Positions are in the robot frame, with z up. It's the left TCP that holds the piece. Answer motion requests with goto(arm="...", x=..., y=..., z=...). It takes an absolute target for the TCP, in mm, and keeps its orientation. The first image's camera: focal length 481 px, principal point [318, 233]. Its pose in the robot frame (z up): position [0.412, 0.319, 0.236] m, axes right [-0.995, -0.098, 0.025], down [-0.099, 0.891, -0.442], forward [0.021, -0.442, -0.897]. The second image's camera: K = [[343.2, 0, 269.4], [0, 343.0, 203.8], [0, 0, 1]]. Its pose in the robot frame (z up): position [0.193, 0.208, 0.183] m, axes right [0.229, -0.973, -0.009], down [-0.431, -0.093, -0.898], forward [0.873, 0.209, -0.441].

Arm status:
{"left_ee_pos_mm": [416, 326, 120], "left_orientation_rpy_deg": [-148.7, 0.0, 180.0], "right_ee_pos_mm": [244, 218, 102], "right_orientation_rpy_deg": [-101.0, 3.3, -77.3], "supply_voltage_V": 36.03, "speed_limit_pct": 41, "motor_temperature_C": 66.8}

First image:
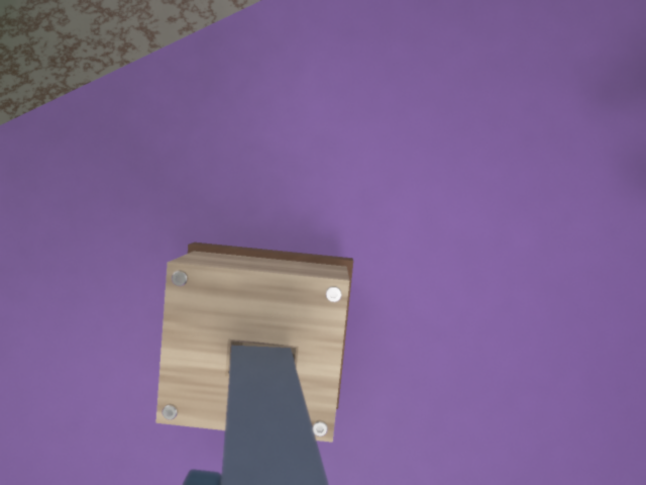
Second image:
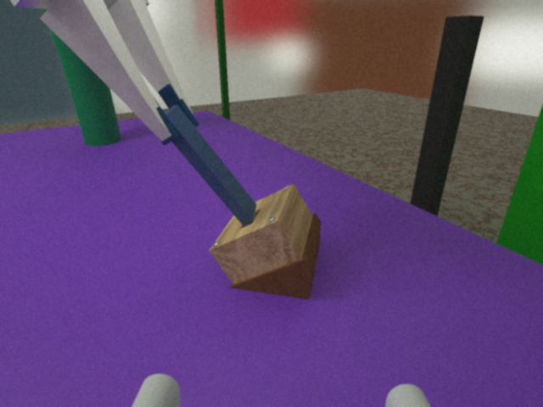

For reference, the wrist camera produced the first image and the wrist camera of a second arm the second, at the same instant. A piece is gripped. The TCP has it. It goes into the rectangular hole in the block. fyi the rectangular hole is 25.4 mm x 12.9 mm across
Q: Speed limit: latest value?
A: 41%
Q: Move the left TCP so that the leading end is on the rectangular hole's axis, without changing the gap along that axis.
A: goto(arm="left", x=416, y=328, z=119)
